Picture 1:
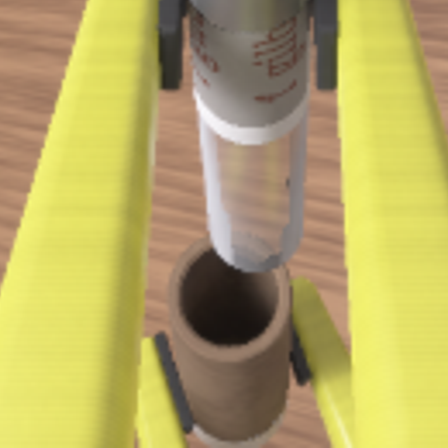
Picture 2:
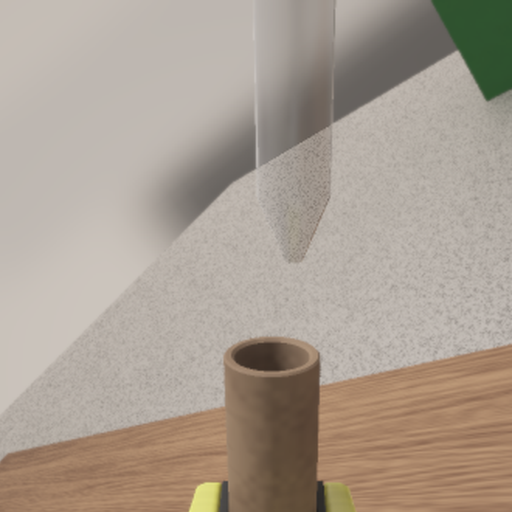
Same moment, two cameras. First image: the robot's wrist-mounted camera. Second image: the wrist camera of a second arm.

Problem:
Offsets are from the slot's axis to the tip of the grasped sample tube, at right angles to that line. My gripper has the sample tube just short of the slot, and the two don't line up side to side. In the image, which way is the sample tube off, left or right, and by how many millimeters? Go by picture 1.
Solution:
Right, 4.0 mm
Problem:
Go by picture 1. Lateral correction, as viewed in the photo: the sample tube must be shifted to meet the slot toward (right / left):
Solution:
Left
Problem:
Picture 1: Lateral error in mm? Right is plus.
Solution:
4.0 mm
